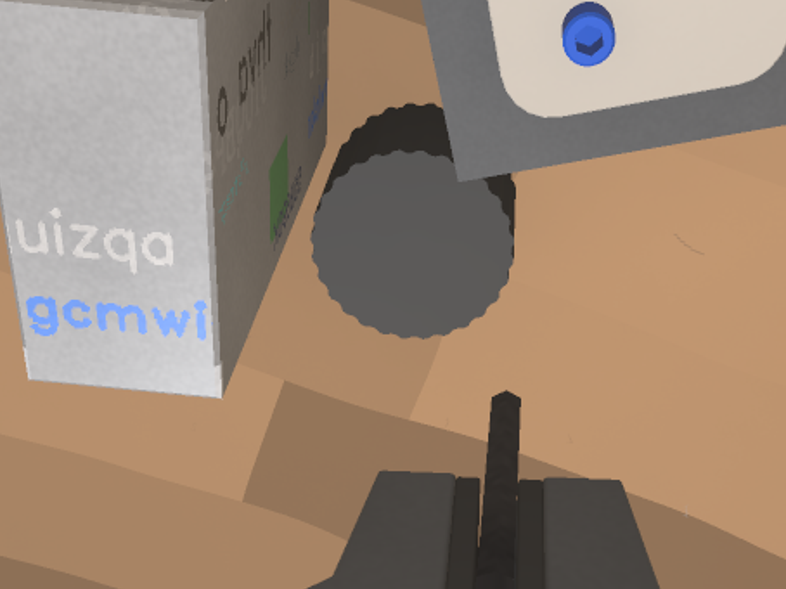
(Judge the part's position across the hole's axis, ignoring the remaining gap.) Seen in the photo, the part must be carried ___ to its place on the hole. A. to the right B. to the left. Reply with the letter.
A
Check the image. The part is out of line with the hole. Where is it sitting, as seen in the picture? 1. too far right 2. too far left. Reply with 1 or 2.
2
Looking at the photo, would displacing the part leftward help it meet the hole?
No
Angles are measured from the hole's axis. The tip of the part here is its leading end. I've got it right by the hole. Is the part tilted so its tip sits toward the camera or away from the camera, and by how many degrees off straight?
Tip away from the camera, 3°
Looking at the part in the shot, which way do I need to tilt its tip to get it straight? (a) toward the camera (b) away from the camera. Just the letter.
a
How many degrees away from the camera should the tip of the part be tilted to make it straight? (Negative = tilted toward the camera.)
-3°
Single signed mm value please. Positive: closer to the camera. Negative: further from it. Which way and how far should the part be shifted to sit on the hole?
23.8
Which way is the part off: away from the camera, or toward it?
away
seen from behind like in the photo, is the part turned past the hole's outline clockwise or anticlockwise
clockwise
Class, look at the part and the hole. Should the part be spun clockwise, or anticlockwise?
anticlockwise
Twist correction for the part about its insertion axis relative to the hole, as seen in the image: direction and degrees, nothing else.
counterclockwise 12°
